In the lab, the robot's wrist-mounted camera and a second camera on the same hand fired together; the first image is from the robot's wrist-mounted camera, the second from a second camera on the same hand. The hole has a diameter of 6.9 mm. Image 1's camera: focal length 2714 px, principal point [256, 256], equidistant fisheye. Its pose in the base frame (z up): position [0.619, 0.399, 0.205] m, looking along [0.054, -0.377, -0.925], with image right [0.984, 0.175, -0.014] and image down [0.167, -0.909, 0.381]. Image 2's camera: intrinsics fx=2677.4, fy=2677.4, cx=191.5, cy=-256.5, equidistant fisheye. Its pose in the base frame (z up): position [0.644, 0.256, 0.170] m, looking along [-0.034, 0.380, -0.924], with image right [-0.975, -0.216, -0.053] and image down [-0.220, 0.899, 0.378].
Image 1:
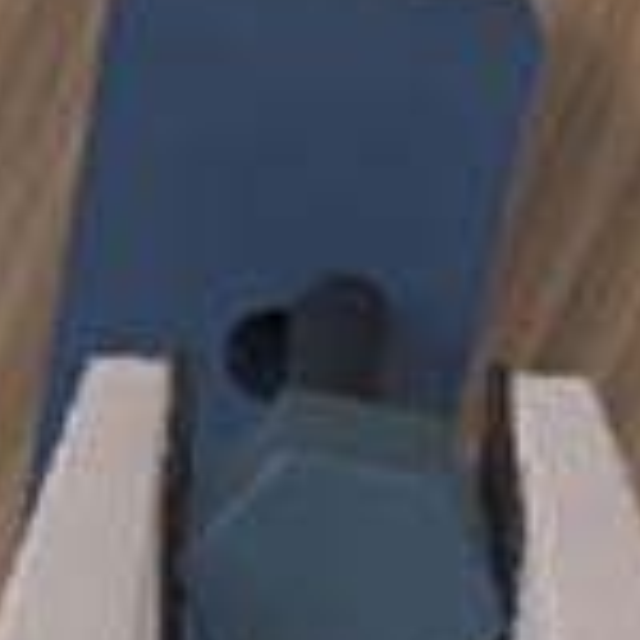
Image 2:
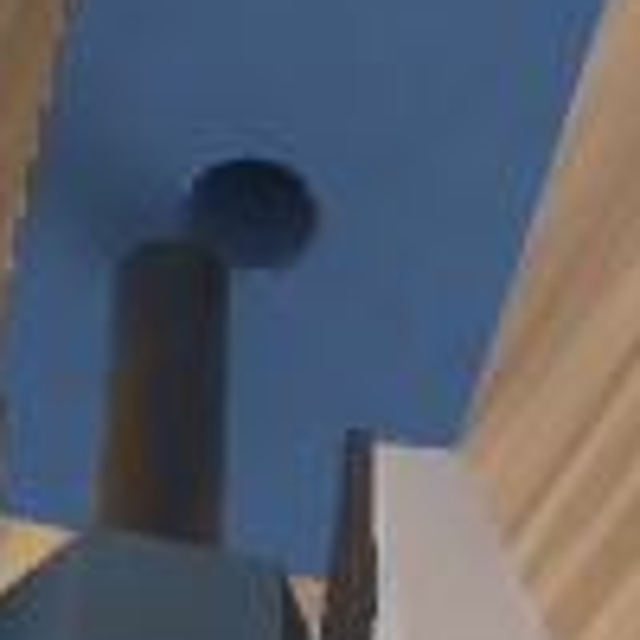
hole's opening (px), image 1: [281, 359]
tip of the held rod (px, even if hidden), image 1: [344, 319]
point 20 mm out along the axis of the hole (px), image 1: [279, 509]
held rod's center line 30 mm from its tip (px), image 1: [340, 540]
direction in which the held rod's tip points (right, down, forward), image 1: [0.04, -0.35, 0.93]
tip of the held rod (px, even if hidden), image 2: [171, 283]
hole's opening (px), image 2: [249, 218]
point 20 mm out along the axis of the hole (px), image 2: [234, 450]
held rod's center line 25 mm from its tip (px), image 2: [151, 605]
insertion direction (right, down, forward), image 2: [0.05, -0.38, 0.92]
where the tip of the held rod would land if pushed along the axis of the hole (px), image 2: [173, 267]
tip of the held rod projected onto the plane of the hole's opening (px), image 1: [344, 309]

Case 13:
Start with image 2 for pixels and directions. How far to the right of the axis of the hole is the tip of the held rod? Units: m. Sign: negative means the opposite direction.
-0.0037

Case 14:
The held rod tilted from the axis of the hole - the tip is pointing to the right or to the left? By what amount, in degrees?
left, 1 degree

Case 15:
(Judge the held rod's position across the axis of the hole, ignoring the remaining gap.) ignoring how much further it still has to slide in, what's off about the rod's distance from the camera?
it's too far

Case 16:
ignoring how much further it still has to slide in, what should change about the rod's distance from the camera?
make it closer

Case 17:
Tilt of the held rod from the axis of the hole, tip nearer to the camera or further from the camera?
nearer

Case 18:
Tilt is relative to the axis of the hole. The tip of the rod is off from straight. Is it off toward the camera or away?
toward

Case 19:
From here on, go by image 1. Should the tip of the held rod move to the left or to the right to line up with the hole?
left

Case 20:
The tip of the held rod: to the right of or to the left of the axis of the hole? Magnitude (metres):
right, 0.0039 m
